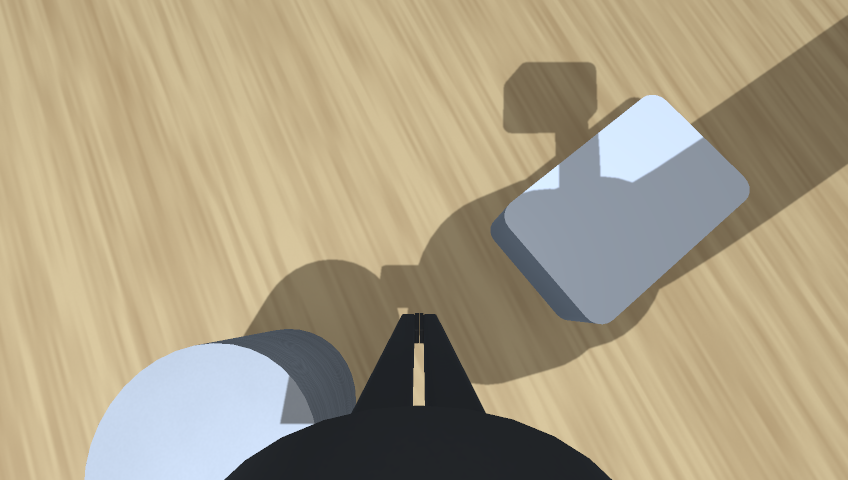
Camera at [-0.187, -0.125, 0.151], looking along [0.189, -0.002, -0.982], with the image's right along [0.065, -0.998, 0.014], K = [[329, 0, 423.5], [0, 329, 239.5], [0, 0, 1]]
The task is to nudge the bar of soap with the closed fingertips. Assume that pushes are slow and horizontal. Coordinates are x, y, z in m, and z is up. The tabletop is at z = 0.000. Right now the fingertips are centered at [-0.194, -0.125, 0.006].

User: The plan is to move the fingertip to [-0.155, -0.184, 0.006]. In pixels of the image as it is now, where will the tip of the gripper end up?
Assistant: [554, 240]

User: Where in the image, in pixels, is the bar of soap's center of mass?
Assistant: [609, 210]

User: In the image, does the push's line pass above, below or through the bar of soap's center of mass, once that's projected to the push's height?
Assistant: Through it

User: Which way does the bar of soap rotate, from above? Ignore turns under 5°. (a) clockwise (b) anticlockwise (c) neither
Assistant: c

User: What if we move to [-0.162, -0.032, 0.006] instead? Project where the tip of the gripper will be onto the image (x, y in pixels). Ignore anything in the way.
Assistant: [216, 232]

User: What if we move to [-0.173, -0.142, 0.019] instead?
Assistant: [463, 271]
